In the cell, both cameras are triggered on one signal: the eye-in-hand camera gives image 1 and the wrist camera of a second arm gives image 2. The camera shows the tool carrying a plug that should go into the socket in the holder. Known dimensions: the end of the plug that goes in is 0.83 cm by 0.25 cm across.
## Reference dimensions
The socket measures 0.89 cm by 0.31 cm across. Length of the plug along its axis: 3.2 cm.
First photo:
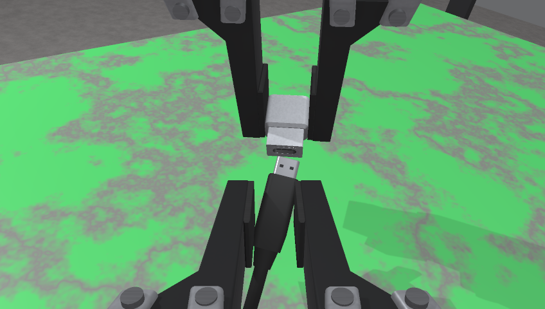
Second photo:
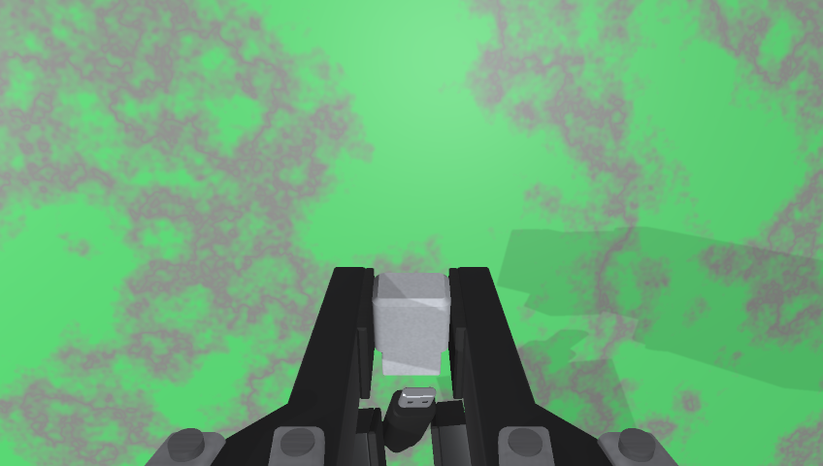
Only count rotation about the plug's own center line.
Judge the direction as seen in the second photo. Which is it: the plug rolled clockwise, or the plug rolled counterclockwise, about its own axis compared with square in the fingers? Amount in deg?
counterclockwise, 1 deg
